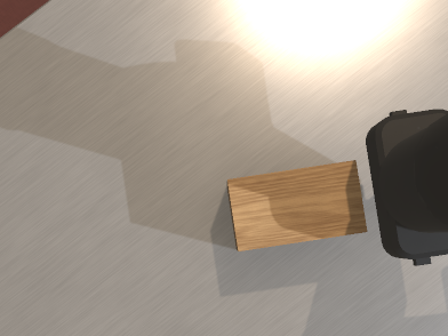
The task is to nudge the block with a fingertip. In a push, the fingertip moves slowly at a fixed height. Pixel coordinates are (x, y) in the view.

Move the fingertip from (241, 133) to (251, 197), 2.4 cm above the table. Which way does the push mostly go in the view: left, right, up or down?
down

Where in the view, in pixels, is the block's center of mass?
(292, 207)

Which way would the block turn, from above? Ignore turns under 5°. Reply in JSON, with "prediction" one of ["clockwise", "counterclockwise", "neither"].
{"prediction": "counterclockwise"}
